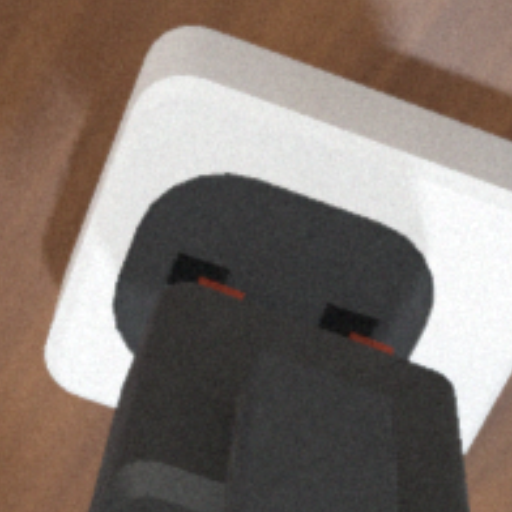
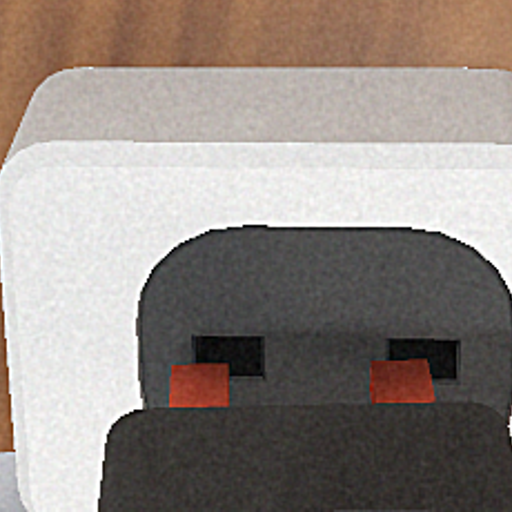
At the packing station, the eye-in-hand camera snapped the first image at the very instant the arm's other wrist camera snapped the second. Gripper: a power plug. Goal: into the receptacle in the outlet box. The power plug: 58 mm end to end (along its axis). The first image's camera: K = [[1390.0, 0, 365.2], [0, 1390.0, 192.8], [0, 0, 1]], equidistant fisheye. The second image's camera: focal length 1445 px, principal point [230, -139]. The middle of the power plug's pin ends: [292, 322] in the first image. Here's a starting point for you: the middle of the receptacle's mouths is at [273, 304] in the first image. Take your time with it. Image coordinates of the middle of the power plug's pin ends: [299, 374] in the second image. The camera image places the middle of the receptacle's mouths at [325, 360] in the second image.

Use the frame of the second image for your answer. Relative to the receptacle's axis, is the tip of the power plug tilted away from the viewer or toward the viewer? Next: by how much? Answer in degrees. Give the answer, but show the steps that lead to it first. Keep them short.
Tip at [299, 374]
10 mm back along its center line: [303, 435]
If it were straight, that would be at [298, 434]
The difference has a component of 1.0 px away from the viewer
At about 8.02 px/mm, that's 1.0 / 8.02 = 0.1 mm
Its rear end leans asin(0.1 / 10) = 1° that way, so its tip points toward the viewer
=> toward, 1°
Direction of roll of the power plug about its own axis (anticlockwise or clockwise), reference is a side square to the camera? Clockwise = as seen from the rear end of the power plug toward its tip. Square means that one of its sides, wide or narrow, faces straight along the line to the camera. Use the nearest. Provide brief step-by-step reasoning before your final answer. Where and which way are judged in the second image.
Across its tip, its midline runs from [172, 377] to [426, 372]
Square to the camera, that would run from [172, 382] to [426, 366]
So it's rolled about 3° clockwise
=> clockwise
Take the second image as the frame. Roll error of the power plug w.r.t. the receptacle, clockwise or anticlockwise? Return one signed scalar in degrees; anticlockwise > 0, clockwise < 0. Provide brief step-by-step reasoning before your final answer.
Across its tip, its midline runs from [172, 377] to [426, 372]
Matched to the receptacle, that would run from [172, 377] to [426, 372]
So it's rolled about 0°
=> 0
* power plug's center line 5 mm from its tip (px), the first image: [291, 341]
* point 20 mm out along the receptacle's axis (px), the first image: [272, 385]
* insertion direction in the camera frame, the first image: [-0.06, -0.44, 0.89]
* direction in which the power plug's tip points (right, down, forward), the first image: [-0.01, -0.41, 0.91]
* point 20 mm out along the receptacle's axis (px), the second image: [326, 484]
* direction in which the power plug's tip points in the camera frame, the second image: [0.00, -0.30, 0.95]
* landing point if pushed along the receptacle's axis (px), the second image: [299, 358]
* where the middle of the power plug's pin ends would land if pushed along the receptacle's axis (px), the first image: [292, 311]
